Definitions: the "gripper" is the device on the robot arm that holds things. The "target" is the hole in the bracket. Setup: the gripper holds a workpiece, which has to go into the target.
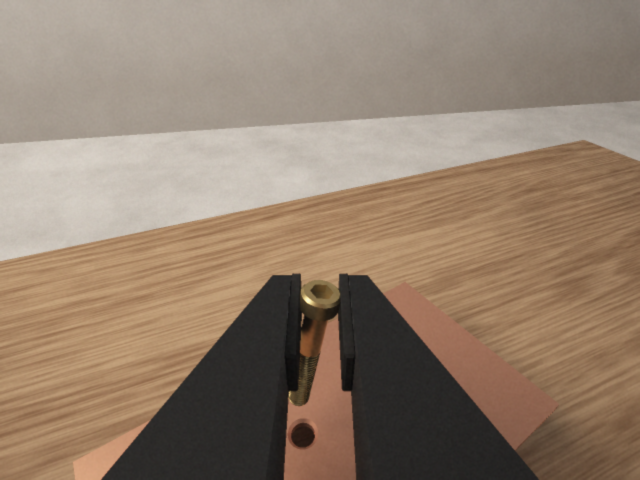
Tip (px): (298, 397)
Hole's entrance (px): (302, 433)
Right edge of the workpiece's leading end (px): (308, 397)
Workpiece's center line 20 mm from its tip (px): (309, 348)
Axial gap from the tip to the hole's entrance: 13 mm
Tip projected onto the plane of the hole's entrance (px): (300, 420)
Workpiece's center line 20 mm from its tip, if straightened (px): (295, 353)
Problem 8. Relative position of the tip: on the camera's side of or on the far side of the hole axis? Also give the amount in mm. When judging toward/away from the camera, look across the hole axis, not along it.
4 mm to the far side
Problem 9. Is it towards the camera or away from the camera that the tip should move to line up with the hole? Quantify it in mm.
4 mm towards
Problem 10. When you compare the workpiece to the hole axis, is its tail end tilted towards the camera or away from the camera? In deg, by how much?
3 deg away
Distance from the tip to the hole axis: 4 mm
